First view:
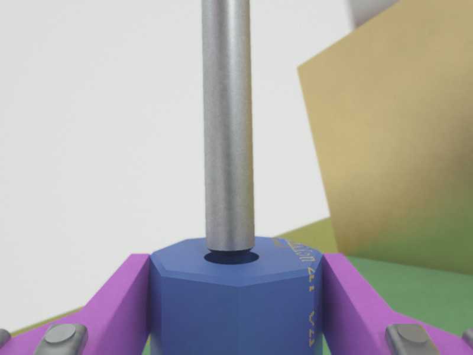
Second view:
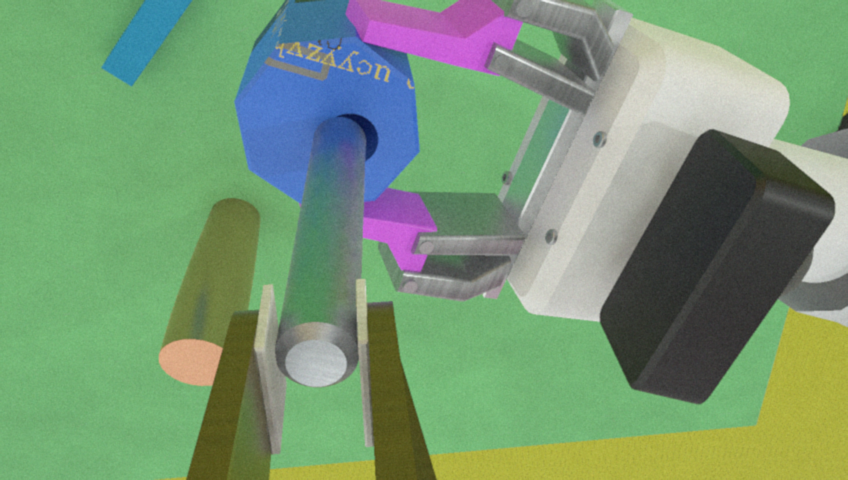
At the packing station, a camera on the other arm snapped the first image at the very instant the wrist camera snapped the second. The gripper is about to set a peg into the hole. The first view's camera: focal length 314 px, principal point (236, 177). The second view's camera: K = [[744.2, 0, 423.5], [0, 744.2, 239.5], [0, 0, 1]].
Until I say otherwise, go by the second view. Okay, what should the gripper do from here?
Tilt the peg's back end 2° to the right, pivoting on its tip. Shift the peg 2.8 mm to the right and 0.5 mm further from the camera. Then push it straight in.
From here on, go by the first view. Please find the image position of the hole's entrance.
(231, 256)
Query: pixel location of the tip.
(230, 252)
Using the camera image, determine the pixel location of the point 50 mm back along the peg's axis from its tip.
(227, 76)
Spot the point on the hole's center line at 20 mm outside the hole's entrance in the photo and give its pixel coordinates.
(231, 183)
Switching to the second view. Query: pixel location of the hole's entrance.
(350, 139)
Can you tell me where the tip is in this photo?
(339, 138)
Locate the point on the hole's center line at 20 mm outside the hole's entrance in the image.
(351, 172)
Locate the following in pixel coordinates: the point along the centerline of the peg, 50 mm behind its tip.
(329, 234)
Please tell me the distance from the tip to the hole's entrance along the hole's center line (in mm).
0.4 mm
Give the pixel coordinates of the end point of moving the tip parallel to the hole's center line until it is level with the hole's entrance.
(339, 138)
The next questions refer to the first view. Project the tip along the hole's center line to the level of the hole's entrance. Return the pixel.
(230, 253)
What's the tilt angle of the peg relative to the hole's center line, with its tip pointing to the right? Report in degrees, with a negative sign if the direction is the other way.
1
